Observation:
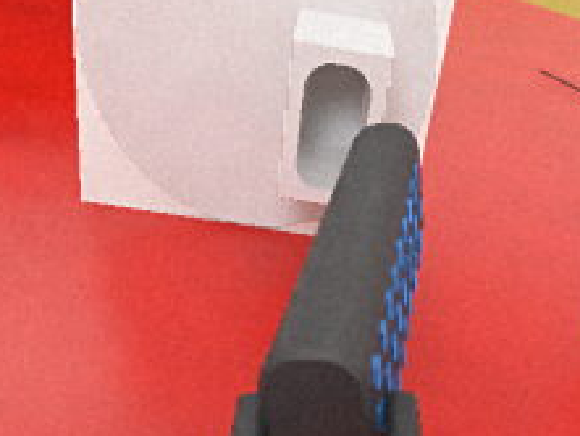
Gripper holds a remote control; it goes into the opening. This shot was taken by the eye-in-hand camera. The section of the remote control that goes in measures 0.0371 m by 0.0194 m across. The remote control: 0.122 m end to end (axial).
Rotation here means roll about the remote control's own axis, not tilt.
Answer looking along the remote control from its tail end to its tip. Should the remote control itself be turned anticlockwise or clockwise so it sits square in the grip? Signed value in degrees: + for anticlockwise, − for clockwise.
-5.5

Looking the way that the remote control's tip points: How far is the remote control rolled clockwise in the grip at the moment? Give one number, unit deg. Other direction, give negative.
-5.5

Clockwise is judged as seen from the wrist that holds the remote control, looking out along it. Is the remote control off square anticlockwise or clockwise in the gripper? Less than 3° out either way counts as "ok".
anticlockwise
